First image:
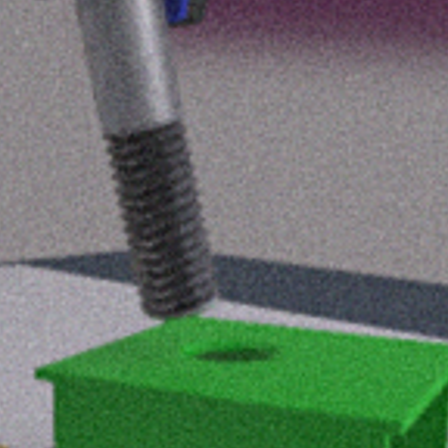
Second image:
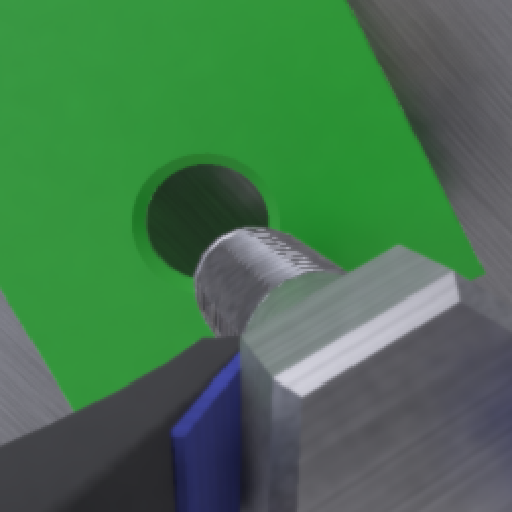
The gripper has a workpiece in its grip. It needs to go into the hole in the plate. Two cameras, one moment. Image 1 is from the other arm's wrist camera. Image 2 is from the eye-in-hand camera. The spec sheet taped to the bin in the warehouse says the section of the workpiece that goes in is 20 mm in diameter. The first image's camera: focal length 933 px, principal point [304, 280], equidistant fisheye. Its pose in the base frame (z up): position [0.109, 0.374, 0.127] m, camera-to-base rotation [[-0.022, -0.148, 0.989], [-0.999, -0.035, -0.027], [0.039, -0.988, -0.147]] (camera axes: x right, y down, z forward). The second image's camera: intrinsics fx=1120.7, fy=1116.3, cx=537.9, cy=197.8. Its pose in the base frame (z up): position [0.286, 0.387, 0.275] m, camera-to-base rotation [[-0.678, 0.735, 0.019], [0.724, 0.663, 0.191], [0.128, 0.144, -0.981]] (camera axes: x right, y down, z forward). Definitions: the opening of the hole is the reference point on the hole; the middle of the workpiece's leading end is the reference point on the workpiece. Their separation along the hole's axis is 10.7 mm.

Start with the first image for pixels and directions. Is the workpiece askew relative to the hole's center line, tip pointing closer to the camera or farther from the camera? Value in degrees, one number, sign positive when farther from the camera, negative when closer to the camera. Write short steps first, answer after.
If it were straight, the workpiece would be seen about 80° from end-on
It's seen about 69° from end-on
Its back end leans 80 - 69 = 11° closer to the camera, so its tip points farther from the camera
Answer: 11
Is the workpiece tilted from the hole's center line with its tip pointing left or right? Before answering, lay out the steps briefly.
Tip at [181, 305]
50 mm back along its center line: [139, 104]
If it were straight, that would be at [187, 98]
The difference has a component of 45.6 px left
At about 4.28 px/mm, that's 45.6 / 4.28 = 10.7 mm
Its back end leans asin(10.7 / 50) = 12° that way, so its tip points right
Answer: right
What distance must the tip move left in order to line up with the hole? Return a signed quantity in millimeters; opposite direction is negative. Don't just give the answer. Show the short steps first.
Tip at [181, 305], hole at [230, 350]
Gap along the axis ≈ 10.7 mm
Pushed straight in, it lands at [180, 348]
Its miss has a component of 49.7 px left
Scale that way ≈ 4.08 px/mm
Offset = 49.7 / 4.08 = 12.2 mm
Answer: -12.2
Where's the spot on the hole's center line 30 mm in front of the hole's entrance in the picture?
[233, 228]
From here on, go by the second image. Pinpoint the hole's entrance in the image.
[206, 224]
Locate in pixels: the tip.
[253, 282]
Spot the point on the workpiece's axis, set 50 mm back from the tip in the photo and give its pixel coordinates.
[325, 352]
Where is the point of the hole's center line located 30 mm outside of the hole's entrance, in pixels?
[173, 258]
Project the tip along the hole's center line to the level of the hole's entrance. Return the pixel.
[261, 269]
